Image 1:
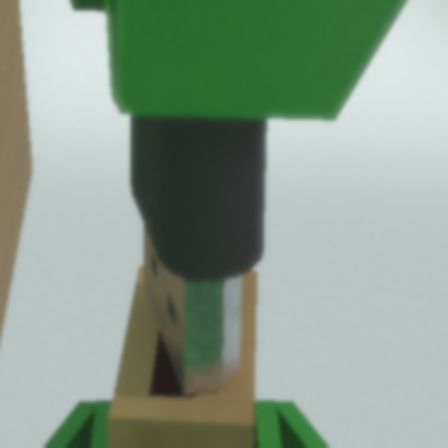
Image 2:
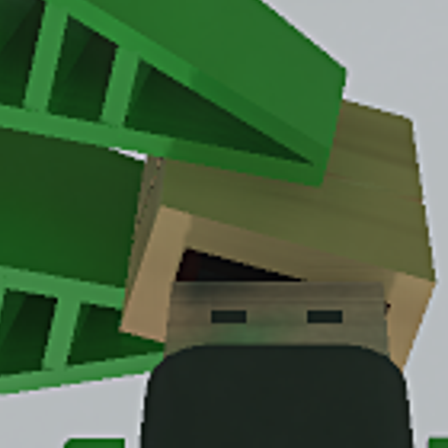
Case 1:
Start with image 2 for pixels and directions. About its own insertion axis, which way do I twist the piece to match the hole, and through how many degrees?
Clockwise, through 17 degrees.

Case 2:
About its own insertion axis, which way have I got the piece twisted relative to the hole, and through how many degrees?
Counterclockwise, through 17 degrees.
